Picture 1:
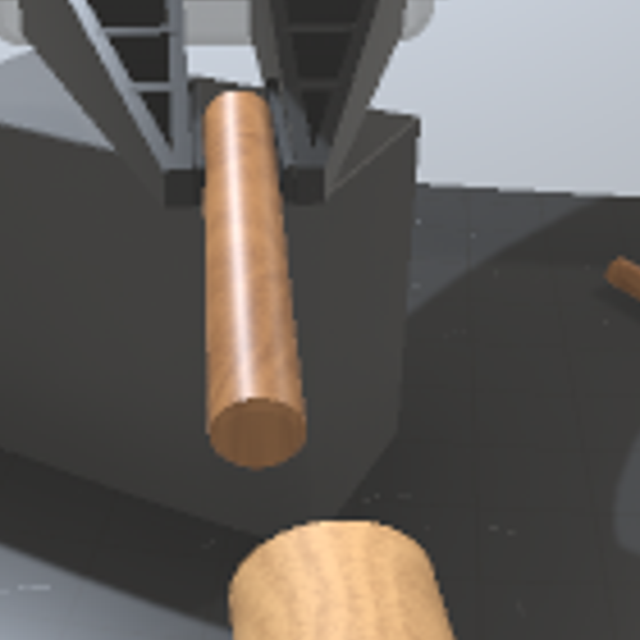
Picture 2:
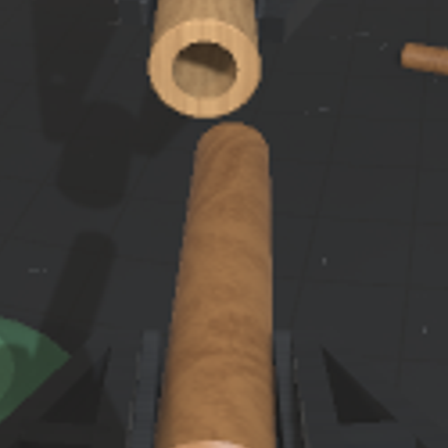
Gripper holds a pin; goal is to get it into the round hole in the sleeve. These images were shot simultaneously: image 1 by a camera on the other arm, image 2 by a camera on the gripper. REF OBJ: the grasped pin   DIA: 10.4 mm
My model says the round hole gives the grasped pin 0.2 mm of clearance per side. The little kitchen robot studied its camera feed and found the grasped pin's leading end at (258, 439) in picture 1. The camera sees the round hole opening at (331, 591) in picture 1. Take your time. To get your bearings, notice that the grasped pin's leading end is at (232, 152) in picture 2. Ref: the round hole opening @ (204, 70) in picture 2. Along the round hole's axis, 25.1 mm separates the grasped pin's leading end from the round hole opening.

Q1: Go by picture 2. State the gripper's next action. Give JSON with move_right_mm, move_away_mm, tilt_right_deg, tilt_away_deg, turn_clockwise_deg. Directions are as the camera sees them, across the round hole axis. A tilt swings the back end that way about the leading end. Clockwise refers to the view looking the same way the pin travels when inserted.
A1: {"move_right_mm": -4.2, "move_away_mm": -1.6, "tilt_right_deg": 2, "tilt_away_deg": 5, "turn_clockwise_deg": 0}
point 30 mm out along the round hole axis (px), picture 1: (292, 399)
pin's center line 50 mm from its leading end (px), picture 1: (241, 190)
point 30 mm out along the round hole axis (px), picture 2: (202, 160)
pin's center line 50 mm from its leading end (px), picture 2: (220, 354)
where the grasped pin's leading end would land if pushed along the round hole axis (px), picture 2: (229, 79)
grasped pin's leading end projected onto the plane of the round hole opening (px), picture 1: (285, 606)
